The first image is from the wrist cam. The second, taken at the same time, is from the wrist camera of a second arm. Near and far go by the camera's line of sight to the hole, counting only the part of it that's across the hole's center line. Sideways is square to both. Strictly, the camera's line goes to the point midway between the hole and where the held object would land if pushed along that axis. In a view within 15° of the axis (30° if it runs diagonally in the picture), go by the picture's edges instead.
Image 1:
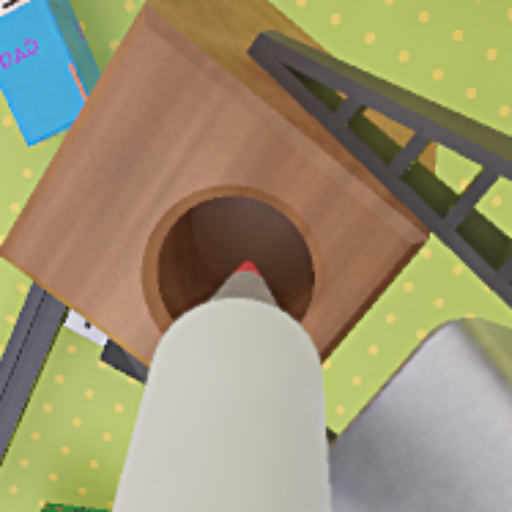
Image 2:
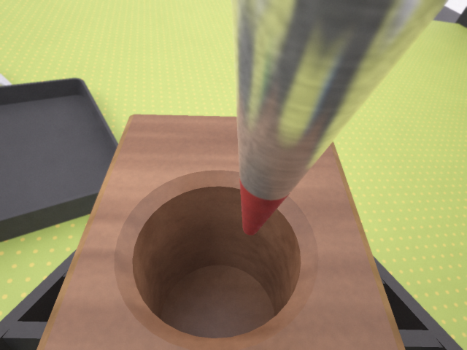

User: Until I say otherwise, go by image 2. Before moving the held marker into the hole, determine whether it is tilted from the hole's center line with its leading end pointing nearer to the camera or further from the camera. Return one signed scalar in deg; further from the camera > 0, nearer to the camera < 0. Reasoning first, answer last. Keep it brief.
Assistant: Leading end at (250, 228)
20 mm back along its center line: (299, 80)
If it were straight, that would be at (270, 65)
The difference has a component of 11.3 px nearer to the camera
At about 7.3 px/mm, that's 11.3 / 7.3 = 1.5 mm
Its rear end leans asin(1.5 / 20) = 4° that way, so its leading end points further from the camera
So: 4
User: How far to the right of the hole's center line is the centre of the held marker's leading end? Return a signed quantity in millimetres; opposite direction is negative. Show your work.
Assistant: Leading end at (250, 228), hole at (217, 240)
Gap along the axis ≈ 3.1 mm
Pushed straight in, it lands at (248, 243)
Its miss has a component of 31.2 px to the right
Scale that way ≈ 8.12 px/mm
Offset = 31.2 / 8.12 = 3.8 mm
So: 3.8
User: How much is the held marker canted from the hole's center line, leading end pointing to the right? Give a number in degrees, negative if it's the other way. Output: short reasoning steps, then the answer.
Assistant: Leading end at (250, 228)
20 mm back along its center line: (299, 80)
If it were straight, that would be at (270, 65)
The difference has a component of 27.5 px to the right
At about 14.8 px/mm, that's 27.5 / 14.8 = 1.9 mm
Its rear end leans asin(1.9 / 20) = 5° that way, so its leading end points to the left
So: -5
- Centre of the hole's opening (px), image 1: (232, 282)
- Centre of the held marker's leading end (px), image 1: (247, 268)
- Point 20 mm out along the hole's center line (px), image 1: (205, 338)
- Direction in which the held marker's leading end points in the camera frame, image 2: [-0.11, 0.63, 0.77]
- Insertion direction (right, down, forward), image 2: [-0.02, 0.70, 0.72]
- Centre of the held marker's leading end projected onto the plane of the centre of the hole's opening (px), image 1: (251, 260)
